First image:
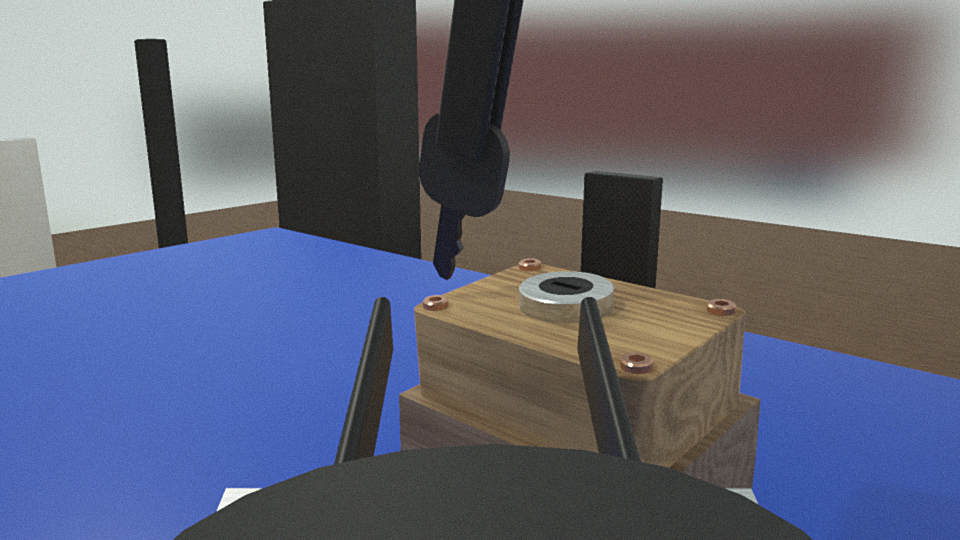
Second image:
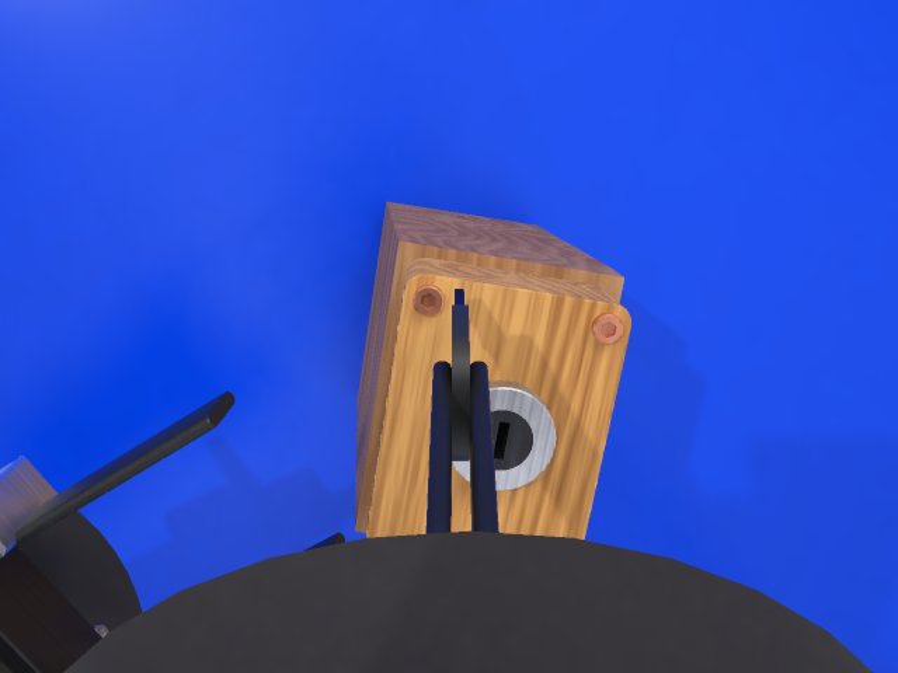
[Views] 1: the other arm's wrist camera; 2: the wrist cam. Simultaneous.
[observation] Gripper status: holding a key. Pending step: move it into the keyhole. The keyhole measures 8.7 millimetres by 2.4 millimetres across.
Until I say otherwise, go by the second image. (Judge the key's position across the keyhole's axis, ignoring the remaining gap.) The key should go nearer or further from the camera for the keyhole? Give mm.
Further, 33 mm.
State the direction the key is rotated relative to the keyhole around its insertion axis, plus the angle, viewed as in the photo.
counterclockwise, 10°
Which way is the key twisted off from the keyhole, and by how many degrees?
Counterclockwise, 10°
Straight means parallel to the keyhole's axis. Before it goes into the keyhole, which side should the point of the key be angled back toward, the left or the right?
It should be angled back toward the left.
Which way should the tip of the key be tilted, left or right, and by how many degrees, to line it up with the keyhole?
Left, 5 degrees
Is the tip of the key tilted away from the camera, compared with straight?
No
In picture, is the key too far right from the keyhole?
No
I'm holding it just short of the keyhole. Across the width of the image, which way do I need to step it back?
To the right.
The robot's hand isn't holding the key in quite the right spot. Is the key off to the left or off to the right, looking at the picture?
It's off to the left.
